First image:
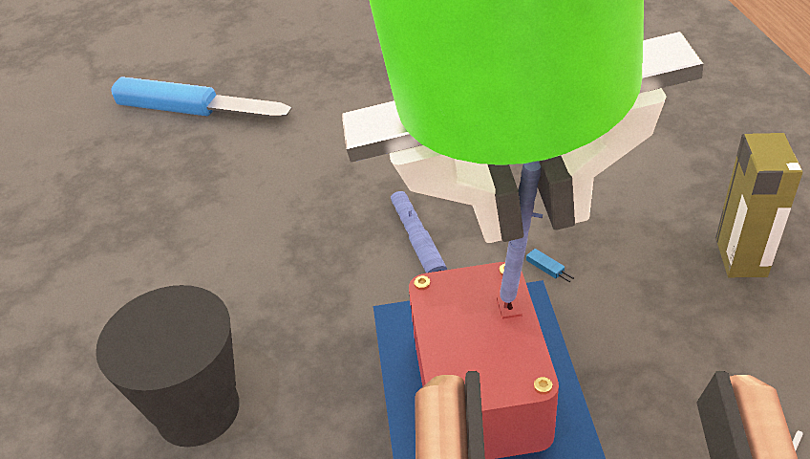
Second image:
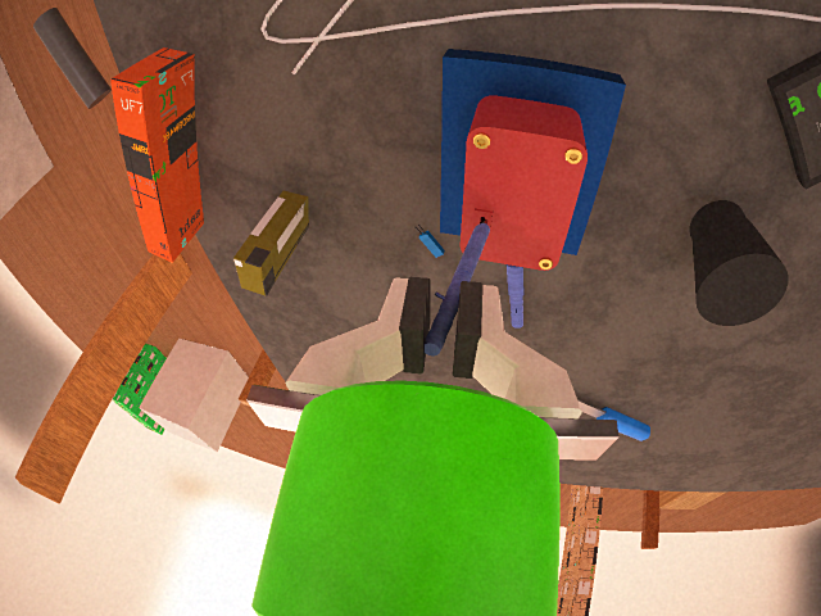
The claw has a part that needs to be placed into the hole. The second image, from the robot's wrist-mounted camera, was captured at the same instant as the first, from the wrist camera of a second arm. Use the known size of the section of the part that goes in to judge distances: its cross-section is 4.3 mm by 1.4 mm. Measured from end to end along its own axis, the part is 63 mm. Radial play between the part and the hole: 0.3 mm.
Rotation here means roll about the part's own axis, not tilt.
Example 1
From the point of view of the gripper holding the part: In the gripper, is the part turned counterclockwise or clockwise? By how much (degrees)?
clockwise, 21.3°
